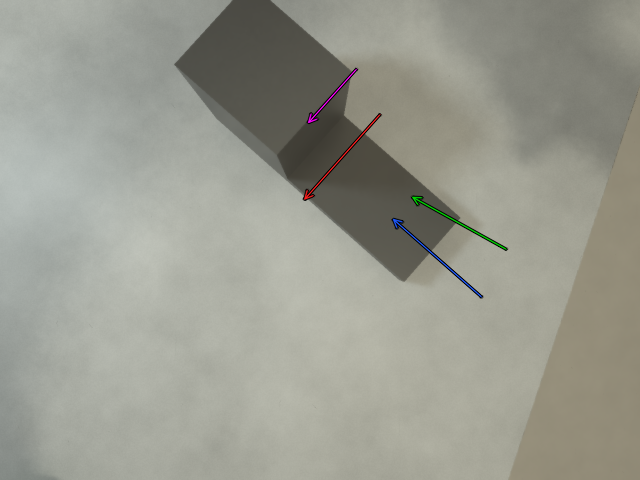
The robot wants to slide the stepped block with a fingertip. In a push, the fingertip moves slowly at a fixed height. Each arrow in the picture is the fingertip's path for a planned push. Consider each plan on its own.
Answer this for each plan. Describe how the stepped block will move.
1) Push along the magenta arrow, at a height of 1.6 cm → It slides along with almost no turn.
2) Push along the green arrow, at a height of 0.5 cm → It slides along with almost no turn.
